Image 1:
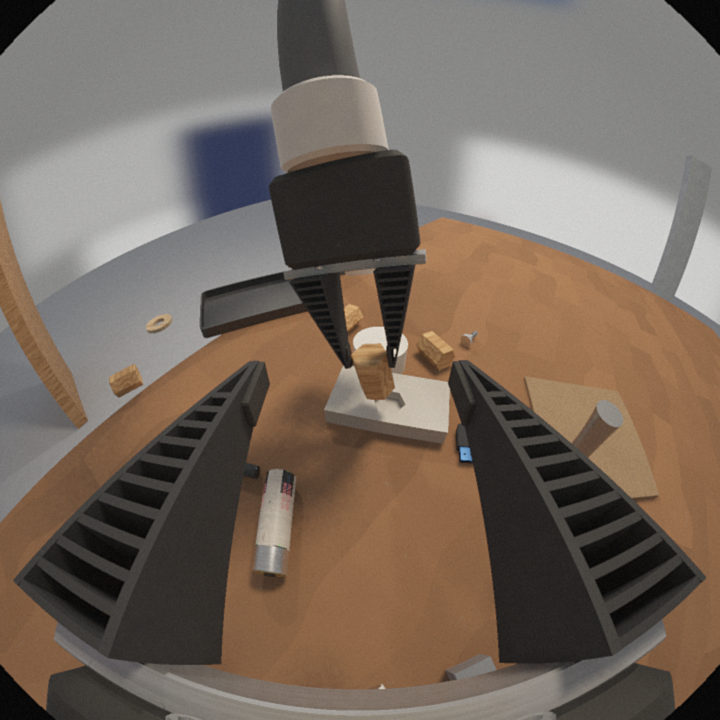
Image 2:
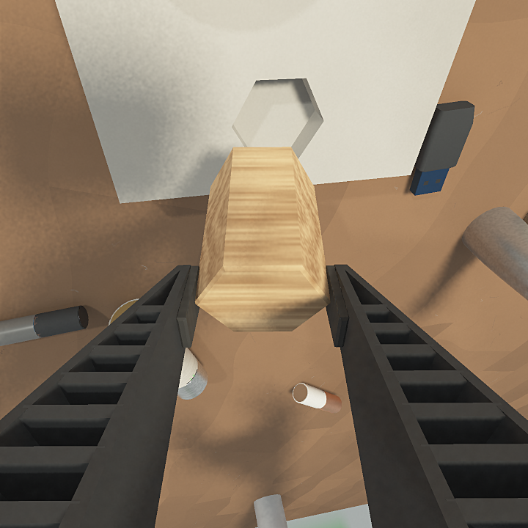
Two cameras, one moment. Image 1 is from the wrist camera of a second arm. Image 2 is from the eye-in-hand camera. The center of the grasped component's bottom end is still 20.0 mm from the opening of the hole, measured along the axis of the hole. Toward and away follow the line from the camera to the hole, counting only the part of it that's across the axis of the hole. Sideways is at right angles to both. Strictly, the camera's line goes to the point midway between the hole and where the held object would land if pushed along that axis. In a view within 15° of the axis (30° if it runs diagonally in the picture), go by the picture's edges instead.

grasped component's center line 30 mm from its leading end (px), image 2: (262, 280)
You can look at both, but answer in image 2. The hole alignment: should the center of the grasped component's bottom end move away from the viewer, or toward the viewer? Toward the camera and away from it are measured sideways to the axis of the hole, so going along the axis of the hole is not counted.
toward
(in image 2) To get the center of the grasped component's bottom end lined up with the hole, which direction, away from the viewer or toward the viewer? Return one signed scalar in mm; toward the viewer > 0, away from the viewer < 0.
2.0
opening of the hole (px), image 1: (389, 401)
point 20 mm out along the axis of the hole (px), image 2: (298, 158)
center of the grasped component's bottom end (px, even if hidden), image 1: (378, 388)
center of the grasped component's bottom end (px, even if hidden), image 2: (262, 185)
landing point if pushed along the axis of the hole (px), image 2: (247, 148)
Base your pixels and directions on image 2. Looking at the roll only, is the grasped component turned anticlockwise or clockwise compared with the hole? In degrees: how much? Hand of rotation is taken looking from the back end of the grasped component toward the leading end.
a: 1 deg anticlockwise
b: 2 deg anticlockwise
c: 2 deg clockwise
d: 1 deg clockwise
b
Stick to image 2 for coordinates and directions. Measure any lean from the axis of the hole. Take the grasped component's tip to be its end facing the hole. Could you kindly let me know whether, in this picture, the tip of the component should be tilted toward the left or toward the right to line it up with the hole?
The tip should be tilted toward the left.
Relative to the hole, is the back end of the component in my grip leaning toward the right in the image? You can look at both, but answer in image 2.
No
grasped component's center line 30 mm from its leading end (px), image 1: (370, 360)
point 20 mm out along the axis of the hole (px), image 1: (391, 384)
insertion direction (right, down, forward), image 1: [-0.01, 0.76, 0.65]
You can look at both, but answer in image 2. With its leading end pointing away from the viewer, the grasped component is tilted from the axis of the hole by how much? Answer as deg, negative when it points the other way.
0
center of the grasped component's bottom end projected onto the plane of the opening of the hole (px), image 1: (376, 405)
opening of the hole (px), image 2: (278, 123)
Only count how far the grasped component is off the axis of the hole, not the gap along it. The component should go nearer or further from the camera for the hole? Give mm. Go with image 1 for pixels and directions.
Further, 5.7 mm.
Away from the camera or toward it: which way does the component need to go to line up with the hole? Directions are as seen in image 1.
away
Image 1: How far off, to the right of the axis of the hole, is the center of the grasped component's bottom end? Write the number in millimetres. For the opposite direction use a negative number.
-9.7
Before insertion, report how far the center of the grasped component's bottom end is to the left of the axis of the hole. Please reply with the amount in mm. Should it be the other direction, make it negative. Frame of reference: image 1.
9.7
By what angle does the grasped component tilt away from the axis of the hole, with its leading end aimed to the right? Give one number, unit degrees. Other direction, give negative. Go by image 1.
13
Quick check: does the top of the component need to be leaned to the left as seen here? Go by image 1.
No.
